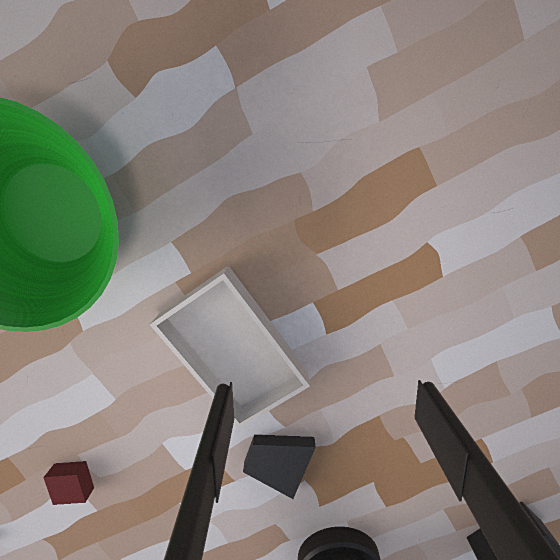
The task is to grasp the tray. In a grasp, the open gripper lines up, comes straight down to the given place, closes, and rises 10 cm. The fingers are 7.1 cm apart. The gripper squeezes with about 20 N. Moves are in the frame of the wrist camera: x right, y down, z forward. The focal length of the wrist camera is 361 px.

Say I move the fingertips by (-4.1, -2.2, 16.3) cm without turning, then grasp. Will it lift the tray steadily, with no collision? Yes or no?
Yes

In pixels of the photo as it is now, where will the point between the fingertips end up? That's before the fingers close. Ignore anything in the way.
(251, 309)
